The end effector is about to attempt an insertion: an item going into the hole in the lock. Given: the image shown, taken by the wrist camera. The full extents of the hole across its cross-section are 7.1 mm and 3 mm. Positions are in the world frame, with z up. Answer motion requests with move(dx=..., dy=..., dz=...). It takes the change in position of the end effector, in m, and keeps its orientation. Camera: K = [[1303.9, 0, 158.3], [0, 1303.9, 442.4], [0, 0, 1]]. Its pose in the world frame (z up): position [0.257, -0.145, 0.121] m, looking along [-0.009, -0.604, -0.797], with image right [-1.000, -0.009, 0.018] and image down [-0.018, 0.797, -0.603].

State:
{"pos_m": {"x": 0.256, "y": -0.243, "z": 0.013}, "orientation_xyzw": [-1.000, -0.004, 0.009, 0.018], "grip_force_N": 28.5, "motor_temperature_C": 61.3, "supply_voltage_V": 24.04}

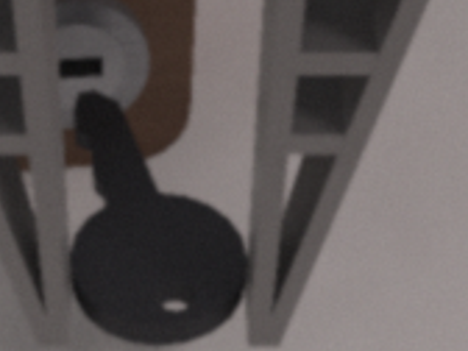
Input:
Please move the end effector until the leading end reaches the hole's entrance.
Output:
move(dx=0.002, dy=-0.006, dz=0.000)
